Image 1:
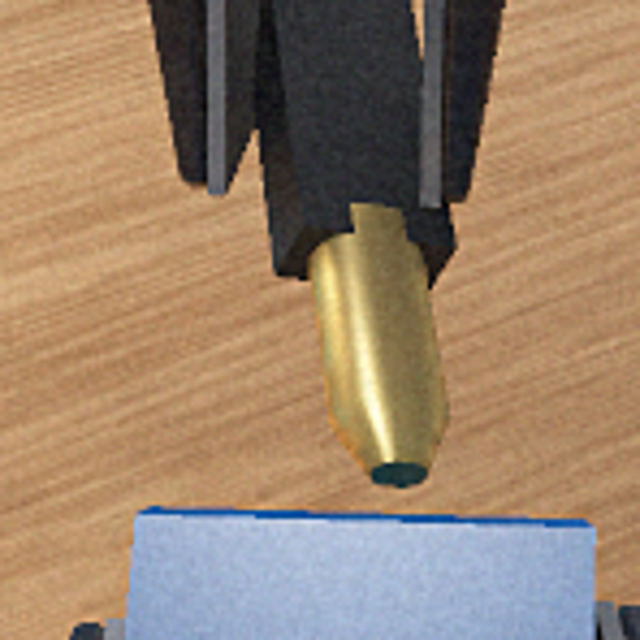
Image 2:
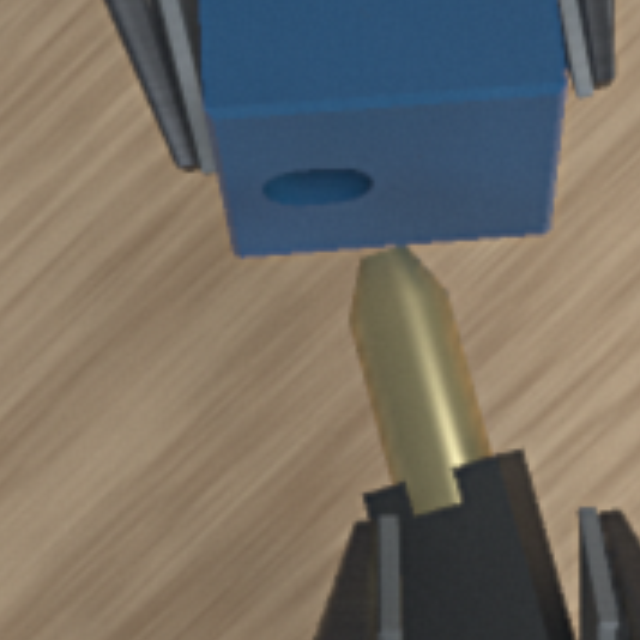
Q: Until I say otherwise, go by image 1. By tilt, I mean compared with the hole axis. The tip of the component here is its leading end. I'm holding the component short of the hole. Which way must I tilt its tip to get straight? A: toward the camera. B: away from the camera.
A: B
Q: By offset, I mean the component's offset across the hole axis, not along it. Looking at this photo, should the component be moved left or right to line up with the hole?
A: It should be moved right.
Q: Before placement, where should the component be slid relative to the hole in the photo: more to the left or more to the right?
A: It should be slid more to the right.
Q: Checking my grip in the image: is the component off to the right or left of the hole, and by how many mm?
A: Left, 5.5 mm
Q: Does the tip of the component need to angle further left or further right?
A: Further left
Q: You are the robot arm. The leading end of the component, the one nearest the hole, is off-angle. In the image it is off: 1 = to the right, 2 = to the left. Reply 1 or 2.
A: 1
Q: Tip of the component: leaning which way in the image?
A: Right
